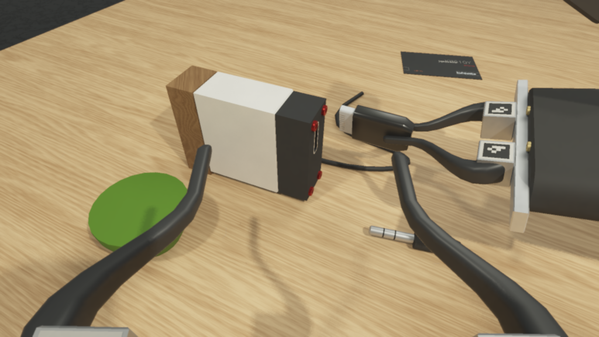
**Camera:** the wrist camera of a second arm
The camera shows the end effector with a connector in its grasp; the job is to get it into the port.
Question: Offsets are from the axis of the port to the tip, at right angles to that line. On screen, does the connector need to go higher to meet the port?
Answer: No
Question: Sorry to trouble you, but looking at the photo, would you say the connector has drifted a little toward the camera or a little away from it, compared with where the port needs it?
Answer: away
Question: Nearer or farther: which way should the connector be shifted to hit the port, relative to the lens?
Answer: Nearer
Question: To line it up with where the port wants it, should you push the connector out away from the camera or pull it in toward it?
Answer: Pull in
